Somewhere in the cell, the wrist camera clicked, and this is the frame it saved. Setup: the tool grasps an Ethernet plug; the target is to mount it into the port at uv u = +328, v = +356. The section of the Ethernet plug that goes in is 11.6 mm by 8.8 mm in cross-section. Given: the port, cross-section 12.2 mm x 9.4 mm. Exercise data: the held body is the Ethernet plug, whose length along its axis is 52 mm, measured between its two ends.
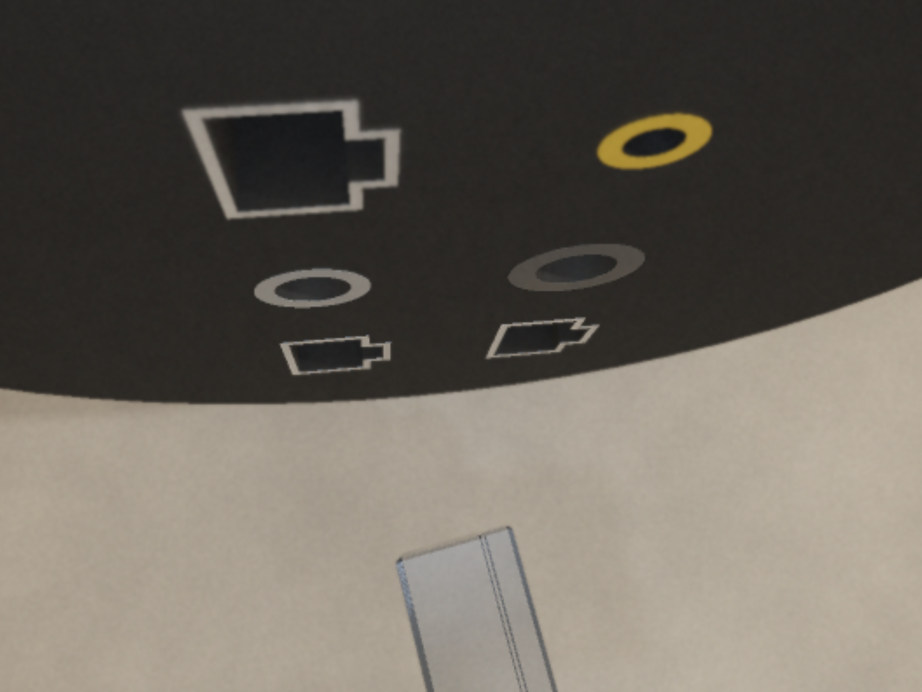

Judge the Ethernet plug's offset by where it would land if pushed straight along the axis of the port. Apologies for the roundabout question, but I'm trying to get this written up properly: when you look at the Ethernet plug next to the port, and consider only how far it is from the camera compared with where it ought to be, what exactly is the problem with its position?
It's too close to the camera
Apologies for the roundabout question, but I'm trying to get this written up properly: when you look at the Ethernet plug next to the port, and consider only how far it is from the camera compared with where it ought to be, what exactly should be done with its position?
Move it farther from the camera
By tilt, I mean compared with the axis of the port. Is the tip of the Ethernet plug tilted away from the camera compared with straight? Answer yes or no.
no
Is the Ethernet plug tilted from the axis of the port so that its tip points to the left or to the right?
Left
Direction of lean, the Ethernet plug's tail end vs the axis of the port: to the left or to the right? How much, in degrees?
9.3 deg right
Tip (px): (439,544)
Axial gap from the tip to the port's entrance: 20.7 mm
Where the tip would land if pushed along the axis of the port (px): (414,288)
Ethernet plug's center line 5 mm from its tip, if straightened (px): (446,614)
